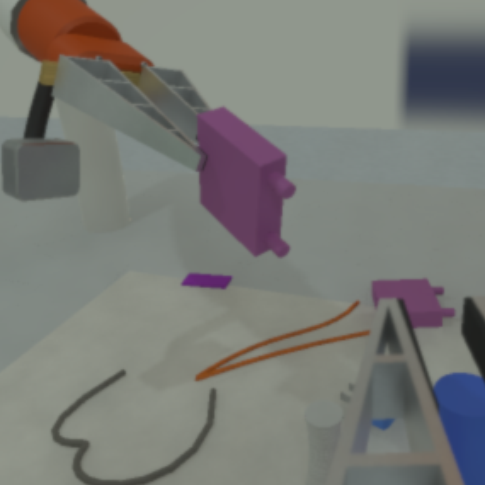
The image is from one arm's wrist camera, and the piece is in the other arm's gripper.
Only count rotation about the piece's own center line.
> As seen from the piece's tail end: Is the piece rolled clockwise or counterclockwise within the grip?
Clockwise
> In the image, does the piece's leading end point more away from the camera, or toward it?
Toward
